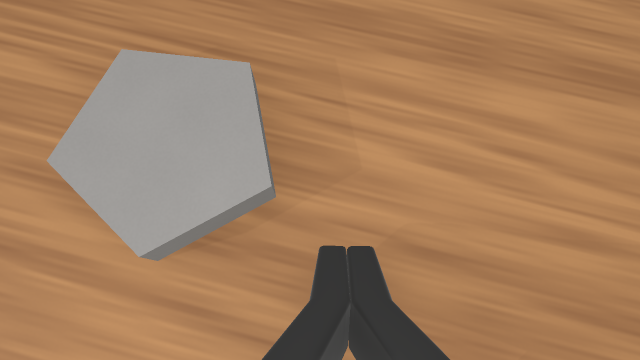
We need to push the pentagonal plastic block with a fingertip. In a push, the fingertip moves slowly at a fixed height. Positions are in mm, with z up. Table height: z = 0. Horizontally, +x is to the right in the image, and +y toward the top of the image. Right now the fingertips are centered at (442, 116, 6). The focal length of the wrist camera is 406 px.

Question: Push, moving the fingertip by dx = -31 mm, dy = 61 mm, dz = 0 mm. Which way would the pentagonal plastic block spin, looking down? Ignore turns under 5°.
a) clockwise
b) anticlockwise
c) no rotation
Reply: b

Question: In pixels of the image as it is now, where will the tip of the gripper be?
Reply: (236, 61)

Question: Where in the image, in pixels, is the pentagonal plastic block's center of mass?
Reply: (174, 146)
